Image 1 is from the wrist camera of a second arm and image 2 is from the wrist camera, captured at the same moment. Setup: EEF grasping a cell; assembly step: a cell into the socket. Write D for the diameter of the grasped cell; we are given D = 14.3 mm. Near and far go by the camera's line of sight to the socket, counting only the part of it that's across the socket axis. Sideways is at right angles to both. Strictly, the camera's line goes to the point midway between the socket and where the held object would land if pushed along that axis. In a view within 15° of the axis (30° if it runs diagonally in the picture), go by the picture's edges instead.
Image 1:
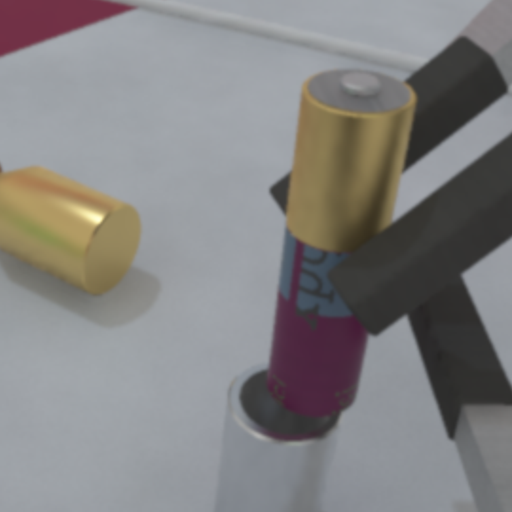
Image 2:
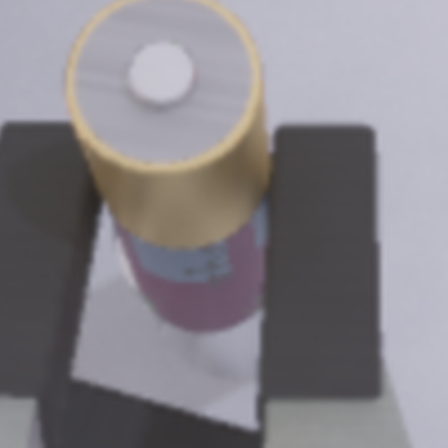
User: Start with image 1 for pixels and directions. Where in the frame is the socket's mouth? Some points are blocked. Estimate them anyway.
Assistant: (286, 399)

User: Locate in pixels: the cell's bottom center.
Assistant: (311, 387)

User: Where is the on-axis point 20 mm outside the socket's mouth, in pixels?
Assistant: (303, 302)

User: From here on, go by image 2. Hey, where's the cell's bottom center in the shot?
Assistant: (206, 263)

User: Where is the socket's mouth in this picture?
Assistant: (204, 224)

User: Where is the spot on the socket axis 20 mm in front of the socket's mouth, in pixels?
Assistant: (177, 160)

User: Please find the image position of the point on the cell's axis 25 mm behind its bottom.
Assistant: (188, 184)

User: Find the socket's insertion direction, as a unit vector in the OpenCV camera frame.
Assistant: [0.06, 0.27, 0.96]

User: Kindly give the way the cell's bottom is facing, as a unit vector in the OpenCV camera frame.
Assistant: [0.00, 0.27, 0.96]

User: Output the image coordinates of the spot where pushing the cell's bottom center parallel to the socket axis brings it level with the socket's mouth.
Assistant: (208, 266)

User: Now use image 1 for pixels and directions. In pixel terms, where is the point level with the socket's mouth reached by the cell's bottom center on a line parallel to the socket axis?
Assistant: (310, 393)

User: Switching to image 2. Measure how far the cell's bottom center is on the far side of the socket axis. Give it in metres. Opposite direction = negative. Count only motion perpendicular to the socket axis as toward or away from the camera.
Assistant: -0.0041

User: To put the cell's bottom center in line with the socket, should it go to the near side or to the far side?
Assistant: Far side

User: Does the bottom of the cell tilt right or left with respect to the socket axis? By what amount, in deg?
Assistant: 3° left

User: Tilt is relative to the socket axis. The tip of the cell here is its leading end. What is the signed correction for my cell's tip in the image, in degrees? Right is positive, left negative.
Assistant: 3°

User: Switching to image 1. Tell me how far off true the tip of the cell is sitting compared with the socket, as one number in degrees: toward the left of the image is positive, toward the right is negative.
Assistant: -2°

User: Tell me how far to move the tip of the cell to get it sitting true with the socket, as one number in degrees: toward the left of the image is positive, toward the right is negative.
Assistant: 2°
